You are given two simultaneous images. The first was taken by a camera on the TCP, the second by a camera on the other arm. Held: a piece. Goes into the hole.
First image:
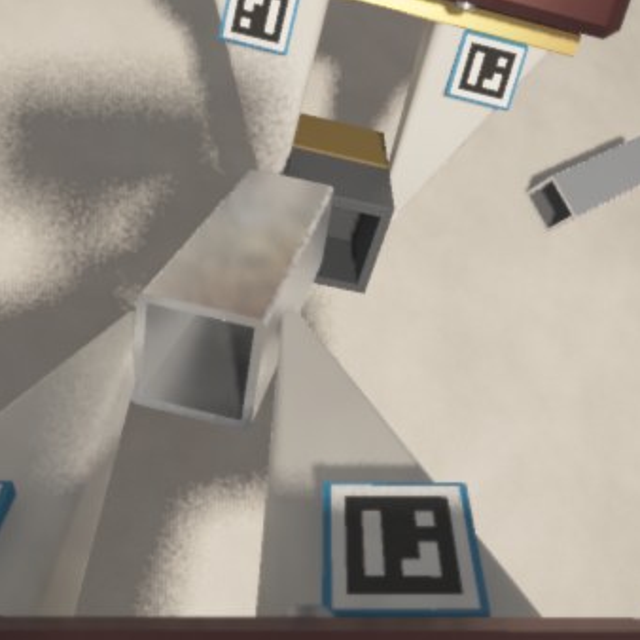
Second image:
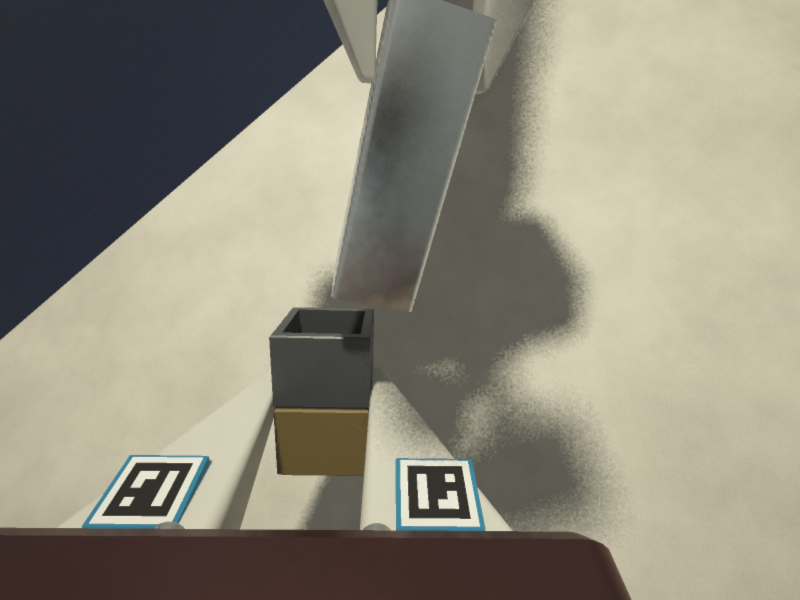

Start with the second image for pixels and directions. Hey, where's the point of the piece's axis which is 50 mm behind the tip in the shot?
(421, 79)

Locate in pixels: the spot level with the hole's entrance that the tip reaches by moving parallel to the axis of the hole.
(370, 336)

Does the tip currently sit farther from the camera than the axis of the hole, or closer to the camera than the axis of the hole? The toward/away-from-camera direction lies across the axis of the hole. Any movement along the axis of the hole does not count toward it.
closer

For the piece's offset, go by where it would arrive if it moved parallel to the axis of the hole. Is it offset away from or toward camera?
Toward

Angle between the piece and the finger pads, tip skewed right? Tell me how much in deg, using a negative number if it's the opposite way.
-10

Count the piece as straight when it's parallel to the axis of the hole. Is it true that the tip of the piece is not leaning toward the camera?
Yes

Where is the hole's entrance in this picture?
(327, 320)

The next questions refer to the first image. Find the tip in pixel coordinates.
(284, 218)

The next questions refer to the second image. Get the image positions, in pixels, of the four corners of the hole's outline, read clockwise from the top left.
(298, 309), (365, 311), (360, 334), (282, 332)

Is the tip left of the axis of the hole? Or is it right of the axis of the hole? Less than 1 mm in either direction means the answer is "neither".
right

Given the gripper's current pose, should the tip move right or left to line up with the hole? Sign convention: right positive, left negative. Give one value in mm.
-12.1

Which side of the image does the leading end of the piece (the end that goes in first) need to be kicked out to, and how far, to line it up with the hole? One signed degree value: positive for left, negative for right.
-11°

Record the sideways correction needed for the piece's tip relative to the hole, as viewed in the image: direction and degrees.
Right, 11°

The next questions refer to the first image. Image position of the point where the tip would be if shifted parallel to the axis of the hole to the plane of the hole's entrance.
(287, 189)

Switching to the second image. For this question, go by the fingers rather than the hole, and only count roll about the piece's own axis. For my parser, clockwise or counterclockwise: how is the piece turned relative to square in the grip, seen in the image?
clockwise

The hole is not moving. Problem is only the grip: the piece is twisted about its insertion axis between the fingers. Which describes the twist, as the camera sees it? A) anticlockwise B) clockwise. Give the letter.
B

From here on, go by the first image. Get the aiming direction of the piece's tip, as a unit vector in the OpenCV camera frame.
[0.17, -0.33, 0.93]

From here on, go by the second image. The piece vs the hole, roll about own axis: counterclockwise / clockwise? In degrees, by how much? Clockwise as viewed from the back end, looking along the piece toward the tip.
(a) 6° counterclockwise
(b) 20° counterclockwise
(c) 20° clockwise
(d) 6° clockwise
a

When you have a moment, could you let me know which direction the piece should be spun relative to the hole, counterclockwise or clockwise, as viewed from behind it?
Clockwise

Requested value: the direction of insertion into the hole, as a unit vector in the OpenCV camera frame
[-0.03, 0.96, 0.27]

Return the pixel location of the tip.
(370, 289)

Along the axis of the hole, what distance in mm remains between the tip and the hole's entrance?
13.3 mm

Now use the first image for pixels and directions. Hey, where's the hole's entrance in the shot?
(328, 242)

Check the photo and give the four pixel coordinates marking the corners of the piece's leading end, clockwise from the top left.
(247, 168), (334, 186), (320, 267), (237, 248)

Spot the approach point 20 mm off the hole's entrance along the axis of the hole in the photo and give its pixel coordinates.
(328, 291)

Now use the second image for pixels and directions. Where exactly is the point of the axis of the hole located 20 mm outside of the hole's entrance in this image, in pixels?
(326, 254)

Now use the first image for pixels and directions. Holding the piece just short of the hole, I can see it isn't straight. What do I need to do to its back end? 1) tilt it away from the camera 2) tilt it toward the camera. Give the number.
1

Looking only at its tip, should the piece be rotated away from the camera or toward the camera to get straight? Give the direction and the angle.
Toward the camera, 11°
